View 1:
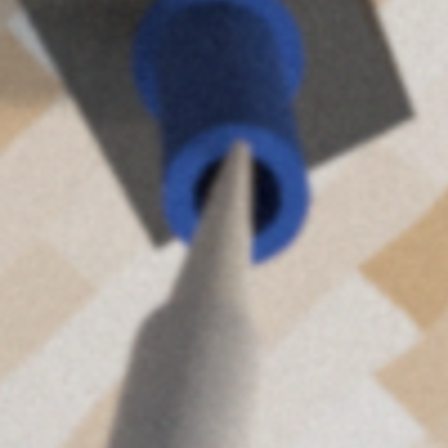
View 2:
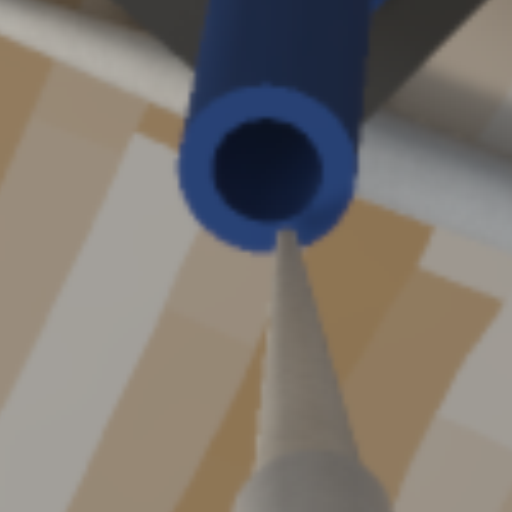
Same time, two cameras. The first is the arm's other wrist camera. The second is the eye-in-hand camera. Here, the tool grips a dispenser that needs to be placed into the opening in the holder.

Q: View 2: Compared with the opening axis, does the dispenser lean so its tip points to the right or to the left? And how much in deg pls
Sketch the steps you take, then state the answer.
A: Tip at (286, 238)
30 mm back along its center line: (303, 420)
If it were straight, that would be at (259, 453)
The difference has a component of 38.6 px to the right
At about 18.64 px/mm, that's 38.6 / 18.64 = 2.1 mm
Its rear end leans asin(2.1 / 30) = 4° that way, so its tip points to the left
Answer: left, 4°

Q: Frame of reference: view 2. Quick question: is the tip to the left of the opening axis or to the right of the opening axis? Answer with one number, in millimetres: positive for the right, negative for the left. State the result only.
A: 1.7

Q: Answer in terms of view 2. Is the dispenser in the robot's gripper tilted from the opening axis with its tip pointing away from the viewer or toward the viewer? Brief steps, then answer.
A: If it were straight, the dispenser would be seen about 23° from end-on
It's seen about 19° from end-on
Its rear end leans 23 - 19 = 4° toward the viewer, so its tip points away from the viewer
Answer: away

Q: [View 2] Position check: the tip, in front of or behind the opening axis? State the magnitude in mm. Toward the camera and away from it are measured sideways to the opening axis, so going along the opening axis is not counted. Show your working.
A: View 2: tip at (286, 238), opening at (267, 170)
View 1: tip at (240, 149), opening at (237, 197)
Let g be the gap along the axis, d the offset away from view 2's camera, and s the offset to the right in view 2
s ≈ 1.7 mm
In view 2 it looks 3.9 mm out along the axis: 0.37 g + 0.93 d - 0.01 s = 3.9
In view 1 it looks -3.4 mm out along the axis: 0.27 g - 0.78 d - 0.56 s = -3.4
Solving: g = 1.4 mm, d = 3.6 mm
Answer: behind, 3.6 mm
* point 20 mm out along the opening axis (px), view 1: (248, 275)
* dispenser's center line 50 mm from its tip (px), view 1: (191, 392)
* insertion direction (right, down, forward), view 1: [0.00, -0.25, 0.97]
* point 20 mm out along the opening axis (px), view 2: (248, 302)
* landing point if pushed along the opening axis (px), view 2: (287, 229)
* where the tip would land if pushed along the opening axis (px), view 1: (239, 144)
